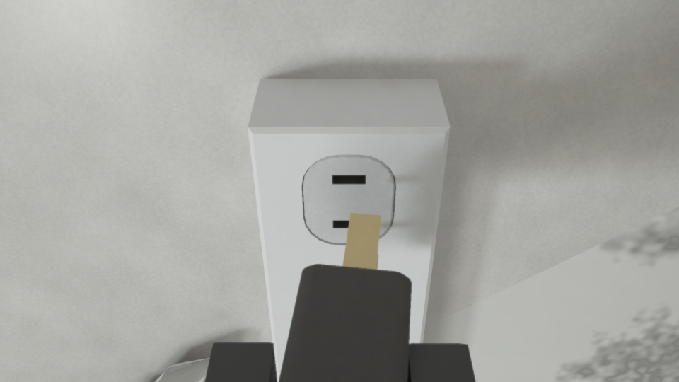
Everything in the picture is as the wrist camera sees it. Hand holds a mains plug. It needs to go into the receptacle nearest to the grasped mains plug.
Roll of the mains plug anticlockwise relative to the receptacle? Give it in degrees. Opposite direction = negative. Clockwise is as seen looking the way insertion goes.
-0.4

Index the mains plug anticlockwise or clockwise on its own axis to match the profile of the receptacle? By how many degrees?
Anticlockwise, 0.4°

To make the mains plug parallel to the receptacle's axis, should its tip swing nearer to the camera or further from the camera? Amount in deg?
Further, 7.8°

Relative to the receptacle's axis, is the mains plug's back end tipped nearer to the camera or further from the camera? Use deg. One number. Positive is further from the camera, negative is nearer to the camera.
7.8

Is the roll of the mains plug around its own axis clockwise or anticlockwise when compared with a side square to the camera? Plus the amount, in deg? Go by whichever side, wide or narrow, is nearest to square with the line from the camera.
Anticlockwise, 3.2°

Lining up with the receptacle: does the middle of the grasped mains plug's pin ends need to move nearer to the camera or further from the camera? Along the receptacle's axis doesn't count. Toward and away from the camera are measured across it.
Nearer

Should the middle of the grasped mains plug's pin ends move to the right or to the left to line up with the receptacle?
Left

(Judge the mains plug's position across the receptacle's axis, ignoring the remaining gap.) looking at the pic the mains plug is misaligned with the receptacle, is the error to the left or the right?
to the right

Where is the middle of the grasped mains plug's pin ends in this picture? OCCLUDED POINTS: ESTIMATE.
(365, 235)

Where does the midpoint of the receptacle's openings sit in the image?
(348, 202)

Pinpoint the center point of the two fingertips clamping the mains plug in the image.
(340, 376)

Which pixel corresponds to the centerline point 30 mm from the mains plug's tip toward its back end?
(349, 362)

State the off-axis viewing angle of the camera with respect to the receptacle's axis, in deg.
38.2°

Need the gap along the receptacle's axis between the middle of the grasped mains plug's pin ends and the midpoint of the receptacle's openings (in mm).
8.8 mm

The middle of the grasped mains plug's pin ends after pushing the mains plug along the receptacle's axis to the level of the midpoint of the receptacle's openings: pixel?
(364, 209)
